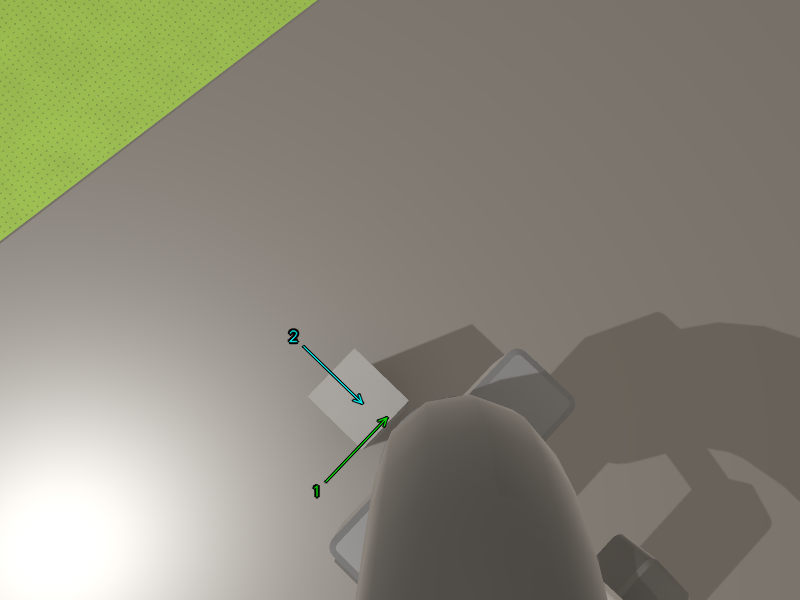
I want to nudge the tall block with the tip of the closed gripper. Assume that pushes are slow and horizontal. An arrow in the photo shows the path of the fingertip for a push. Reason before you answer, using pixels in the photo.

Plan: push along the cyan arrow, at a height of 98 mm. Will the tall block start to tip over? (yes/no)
Center of mass: (363, 402)
Path: (303, 346) to (362, 403)
The push is 98 mm up, and the edge of the base is 15 mm past the center of mass.
Tipping takes table friction over about 0.2, and most tables have more.
Answer: yes
